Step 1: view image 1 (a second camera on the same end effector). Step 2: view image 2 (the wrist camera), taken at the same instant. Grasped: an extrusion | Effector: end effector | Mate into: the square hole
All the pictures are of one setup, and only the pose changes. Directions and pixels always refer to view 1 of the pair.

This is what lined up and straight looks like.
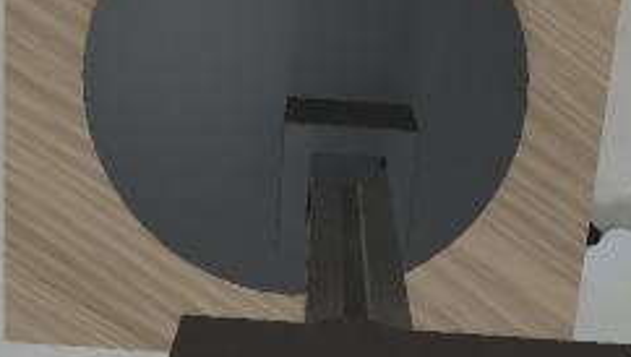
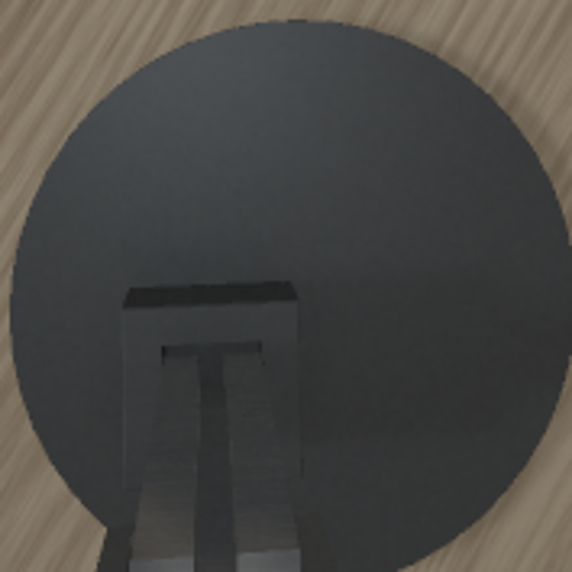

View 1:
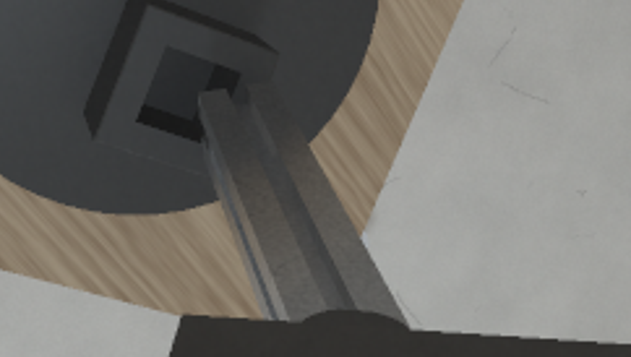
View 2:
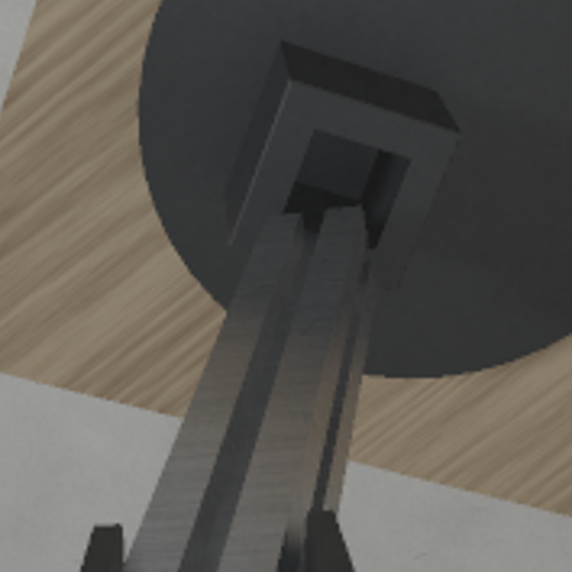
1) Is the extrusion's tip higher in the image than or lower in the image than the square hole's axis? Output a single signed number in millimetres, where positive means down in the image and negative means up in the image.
4.7
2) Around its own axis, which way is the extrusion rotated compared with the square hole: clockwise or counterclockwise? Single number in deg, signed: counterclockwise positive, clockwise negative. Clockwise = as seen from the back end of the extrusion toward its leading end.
29.6
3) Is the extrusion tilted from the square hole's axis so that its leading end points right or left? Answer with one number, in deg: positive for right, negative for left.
0.9
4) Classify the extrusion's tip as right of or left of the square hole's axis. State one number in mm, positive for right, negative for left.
9.0
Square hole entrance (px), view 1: [189, 97]
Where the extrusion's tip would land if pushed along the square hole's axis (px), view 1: [234, 115]
